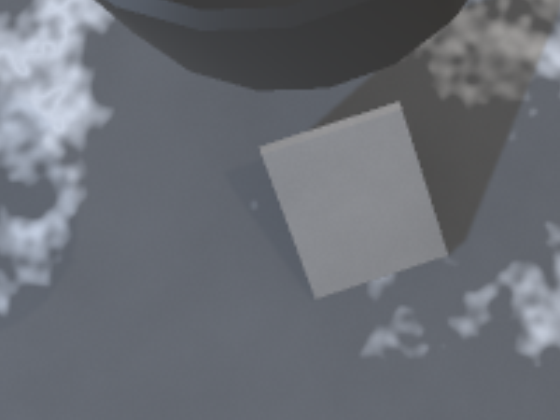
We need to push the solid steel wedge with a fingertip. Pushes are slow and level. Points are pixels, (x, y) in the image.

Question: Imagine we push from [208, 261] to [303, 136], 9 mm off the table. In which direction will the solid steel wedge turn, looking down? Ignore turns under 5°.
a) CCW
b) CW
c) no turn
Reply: b
